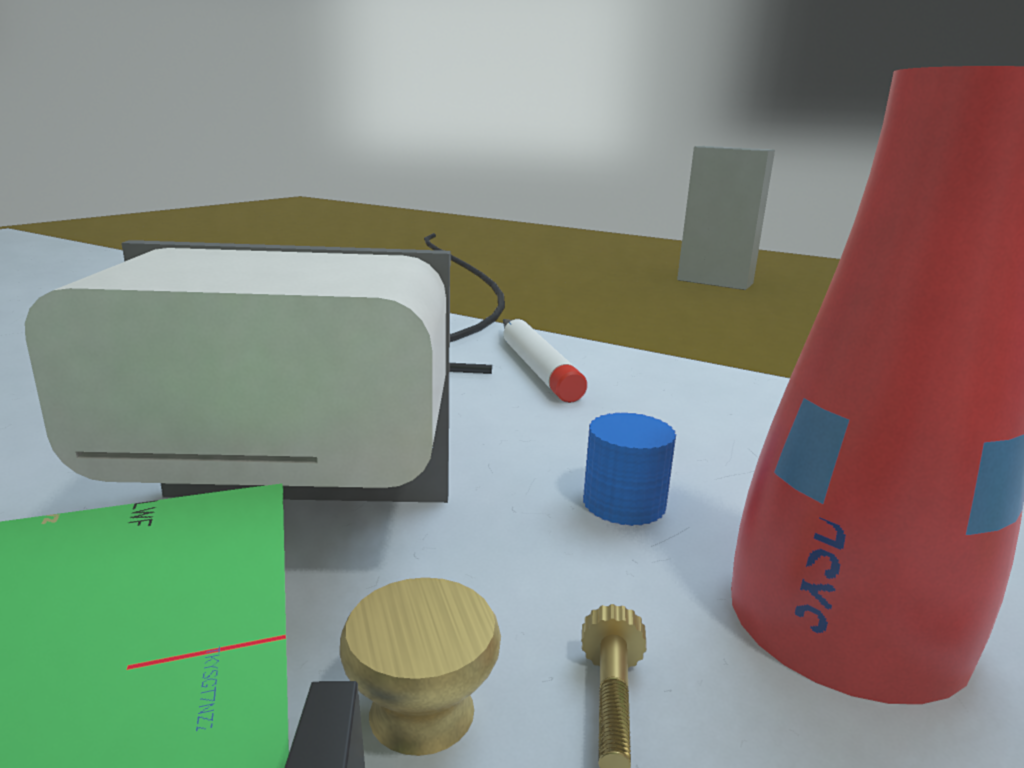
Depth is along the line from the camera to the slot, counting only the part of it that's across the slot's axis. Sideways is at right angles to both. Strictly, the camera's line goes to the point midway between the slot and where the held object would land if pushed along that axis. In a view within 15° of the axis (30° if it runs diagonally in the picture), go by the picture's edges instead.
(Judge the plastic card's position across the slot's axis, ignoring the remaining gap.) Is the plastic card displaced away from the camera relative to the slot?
Yes
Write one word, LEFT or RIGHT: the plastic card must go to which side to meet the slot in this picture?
RIGHT
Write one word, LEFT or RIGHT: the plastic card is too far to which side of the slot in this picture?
LEFT
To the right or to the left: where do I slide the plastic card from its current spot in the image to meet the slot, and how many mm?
To the right, 1.8 mm
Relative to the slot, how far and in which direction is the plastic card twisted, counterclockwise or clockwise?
It's twisted 1.6° counterclockwise.
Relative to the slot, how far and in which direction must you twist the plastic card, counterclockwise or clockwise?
Twist it 1.6° clockwise.
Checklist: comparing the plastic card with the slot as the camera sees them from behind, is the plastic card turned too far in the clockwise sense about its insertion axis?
No
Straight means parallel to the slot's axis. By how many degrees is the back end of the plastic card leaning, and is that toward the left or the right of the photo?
11.8°, toward the right.
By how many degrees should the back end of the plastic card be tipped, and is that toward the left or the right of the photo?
11.8°, toward the left.
